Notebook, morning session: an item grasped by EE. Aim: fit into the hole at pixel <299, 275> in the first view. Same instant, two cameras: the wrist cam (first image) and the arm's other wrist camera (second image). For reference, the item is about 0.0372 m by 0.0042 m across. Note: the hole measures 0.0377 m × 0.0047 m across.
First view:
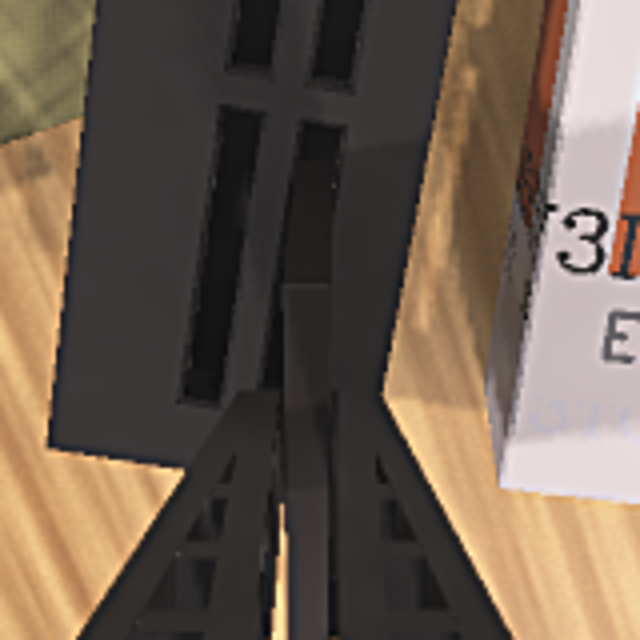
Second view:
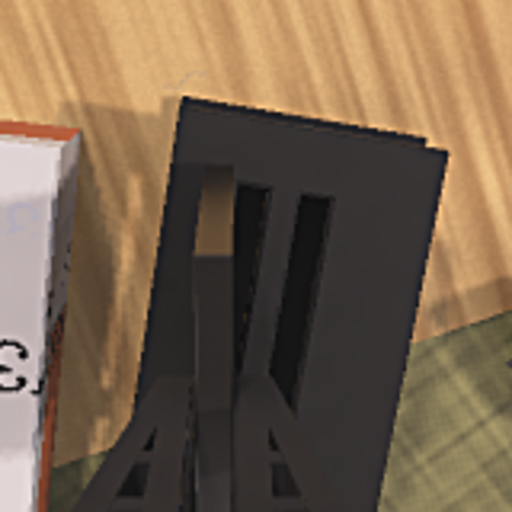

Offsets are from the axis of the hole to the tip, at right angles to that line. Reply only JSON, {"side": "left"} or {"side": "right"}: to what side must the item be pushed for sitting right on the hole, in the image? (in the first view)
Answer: {"side": "left"}

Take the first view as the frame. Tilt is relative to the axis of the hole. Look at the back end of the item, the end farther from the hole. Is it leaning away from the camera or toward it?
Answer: Toward it

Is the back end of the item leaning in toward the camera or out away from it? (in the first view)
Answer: toward

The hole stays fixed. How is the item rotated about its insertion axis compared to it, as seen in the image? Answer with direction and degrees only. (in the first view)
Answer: counterclockwise 9 degrees

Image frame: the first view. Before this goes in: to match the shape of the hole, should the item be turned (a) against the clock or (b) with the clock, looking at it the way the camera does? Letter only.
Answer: b

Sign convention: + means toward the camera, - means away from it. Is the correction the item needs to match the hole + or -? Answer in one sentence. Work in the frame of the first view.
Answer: The correction is +.

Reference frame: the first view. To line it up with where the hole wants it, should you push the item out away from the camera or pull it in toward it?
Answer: Pull in

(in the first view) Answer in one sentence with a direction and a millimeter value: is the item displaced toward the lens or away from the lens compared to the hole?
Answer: It is displaced 4 mm away from the lens.
